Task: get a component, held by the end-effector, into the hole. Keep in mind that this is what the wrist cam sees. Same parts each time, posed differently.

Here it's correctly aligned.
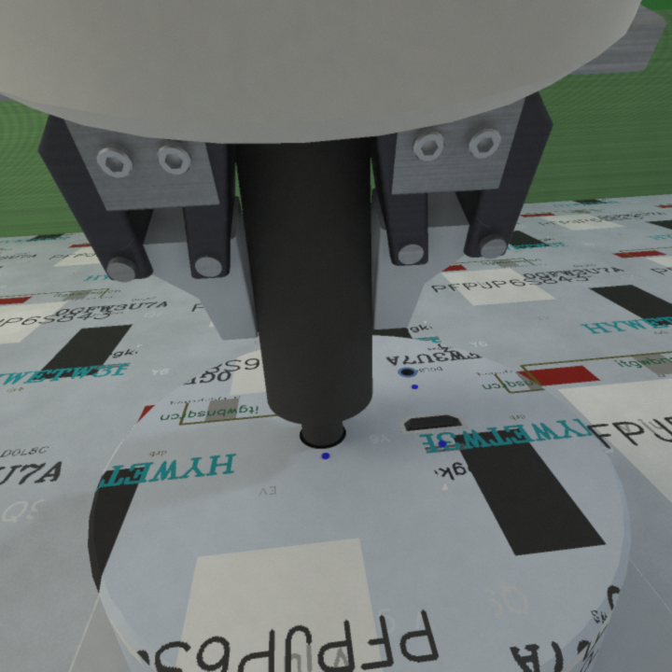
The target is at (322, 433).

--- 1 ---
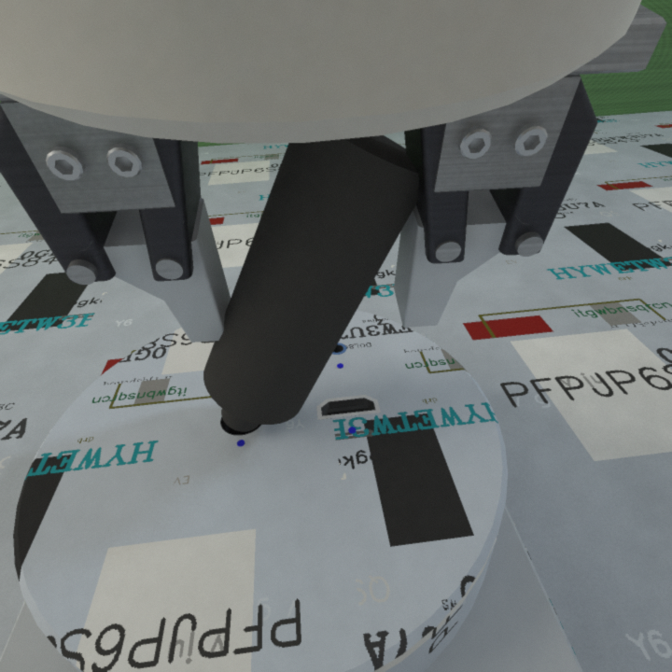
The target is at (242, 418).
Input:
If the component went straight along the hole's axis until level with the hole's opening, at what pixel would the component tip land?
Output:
(242, 425)

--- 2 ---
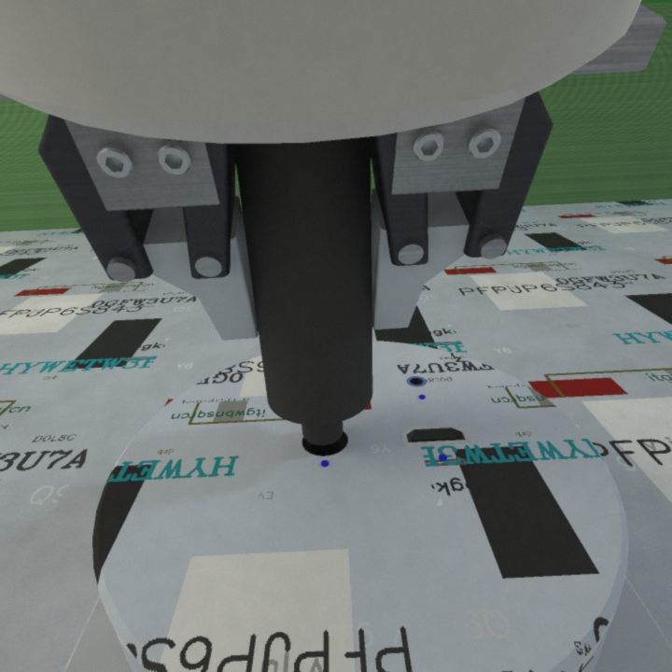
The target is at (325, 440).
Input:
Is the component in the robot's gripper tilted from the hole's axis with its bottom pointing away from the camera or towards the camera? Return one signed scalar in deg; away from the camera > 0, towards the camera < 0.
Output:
0
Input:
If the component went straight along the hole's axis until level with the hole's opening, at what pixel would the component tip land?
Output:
(323, 440)

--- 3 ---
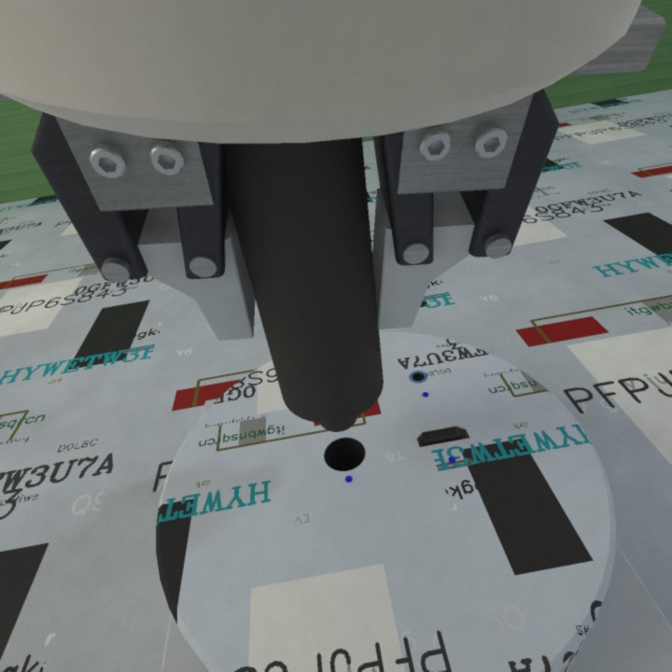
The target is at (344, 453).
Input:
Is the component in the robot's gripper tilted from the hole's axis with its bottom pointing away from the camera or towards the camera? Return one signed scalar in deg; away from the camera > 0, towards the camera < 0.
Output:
0
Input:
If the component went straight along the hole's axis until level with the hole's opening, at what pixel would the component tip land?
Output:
(345, 453)

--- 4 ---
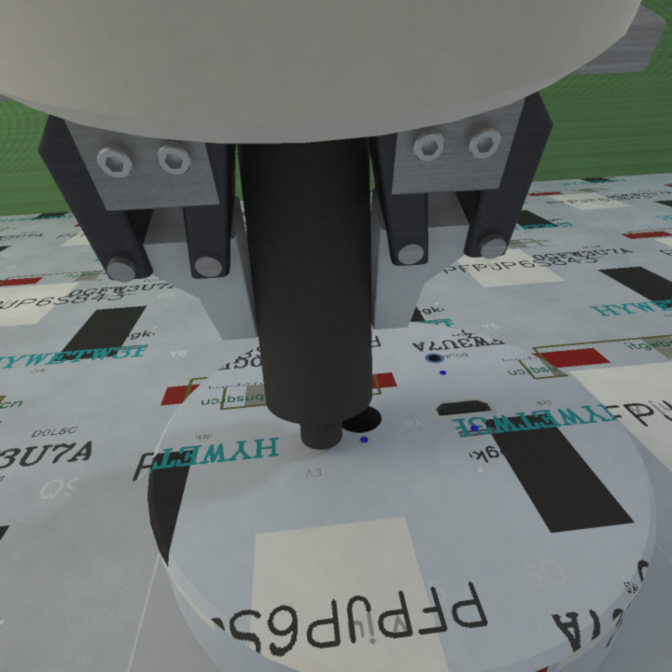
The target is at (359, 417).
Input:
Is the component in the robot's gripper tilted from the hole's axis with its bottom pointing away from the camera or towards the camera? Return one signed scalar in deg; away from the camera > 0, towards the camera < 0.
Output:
-7
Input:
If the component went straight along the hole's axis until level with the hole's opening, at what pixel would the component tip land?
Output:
(322, 441)

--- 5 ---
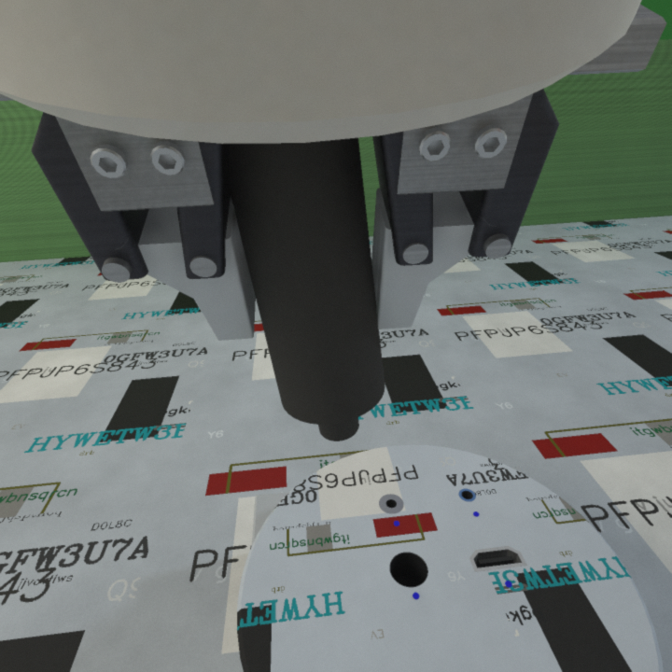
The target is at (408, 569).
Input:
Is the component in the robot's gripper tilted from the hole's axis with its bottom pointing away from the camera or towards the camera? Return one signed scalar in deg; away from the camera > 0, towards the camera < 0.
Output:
1
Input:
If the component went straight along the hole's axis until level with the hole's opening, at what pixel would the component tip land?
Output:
(346, 567)

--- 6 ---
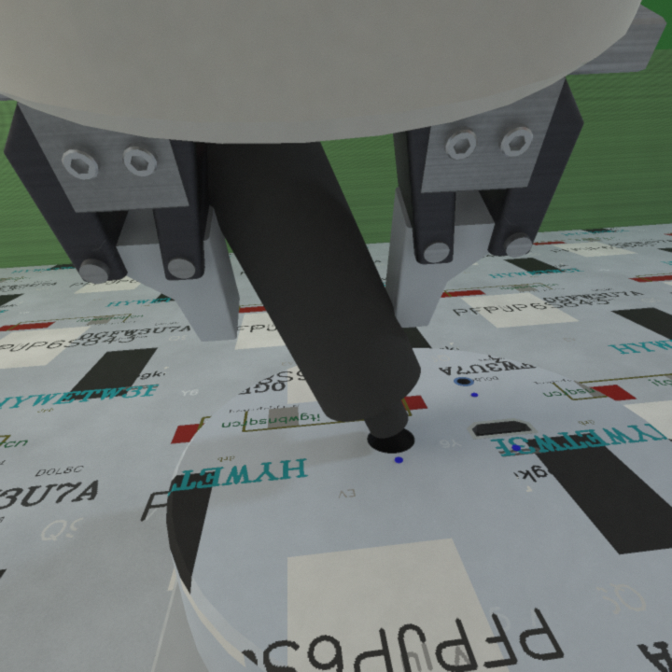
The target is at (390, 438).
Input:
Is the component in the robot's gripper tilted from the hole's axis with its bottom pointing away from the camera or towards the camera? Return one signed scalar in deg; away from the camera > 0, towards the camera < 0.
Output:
4
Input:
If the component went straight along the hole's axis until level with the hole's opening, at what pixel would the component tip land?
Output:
(389, 437)

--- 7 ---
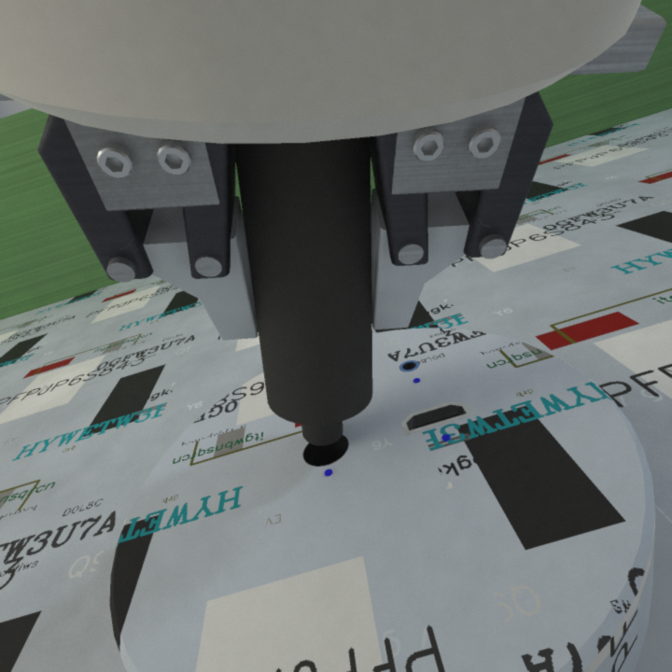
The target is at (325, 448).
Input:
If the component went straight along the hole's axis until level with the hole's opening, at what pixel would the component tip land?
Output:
(325, 440)
